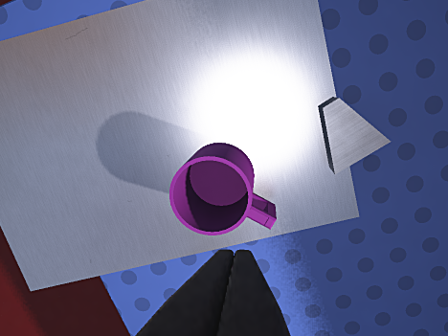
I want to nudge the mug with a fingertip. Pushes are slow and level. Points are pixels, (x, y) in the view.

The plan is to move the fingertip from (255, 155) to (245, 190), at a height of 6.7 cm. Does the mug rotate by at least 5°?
Yes
